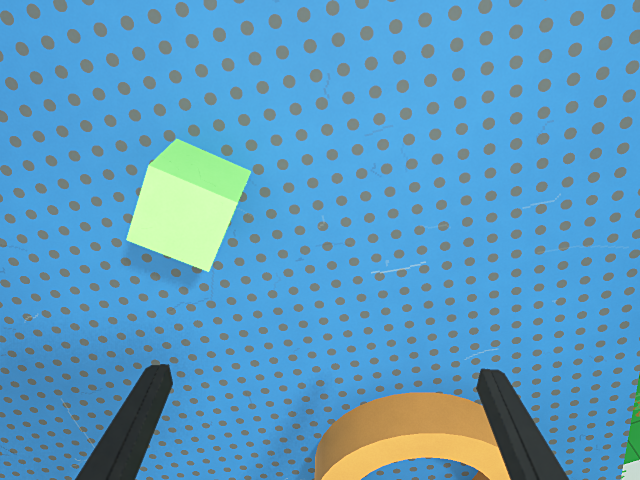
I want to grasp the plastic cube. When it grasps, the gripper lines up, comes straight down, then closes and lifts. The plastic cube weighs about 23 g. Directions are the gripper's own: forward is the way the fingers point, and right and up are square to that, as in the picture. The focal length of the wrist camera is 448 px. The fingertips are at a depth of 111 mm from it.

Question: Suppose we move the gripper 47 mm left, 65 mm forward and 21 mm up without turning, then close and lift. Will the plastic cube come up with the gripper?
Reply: Yes

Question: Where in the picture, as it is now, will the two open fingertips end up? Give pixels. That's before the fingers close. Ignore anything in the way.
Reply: (86, 191) and (300, 193)

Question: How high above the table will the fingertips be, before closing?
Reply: 15 mm

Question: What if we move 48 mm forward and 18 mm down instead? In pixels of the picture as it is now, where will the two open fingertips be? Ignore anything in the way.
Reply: (220, 312) and (430, 314)
